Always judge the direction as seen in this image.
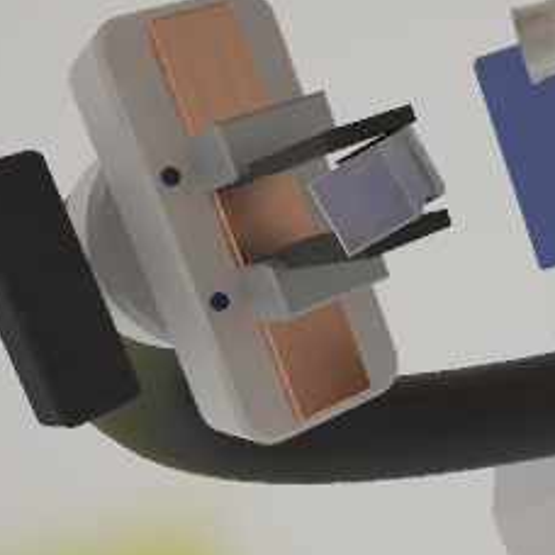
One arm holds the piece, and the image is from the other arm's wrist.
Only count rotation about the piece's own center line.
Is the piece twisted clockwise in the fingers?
No
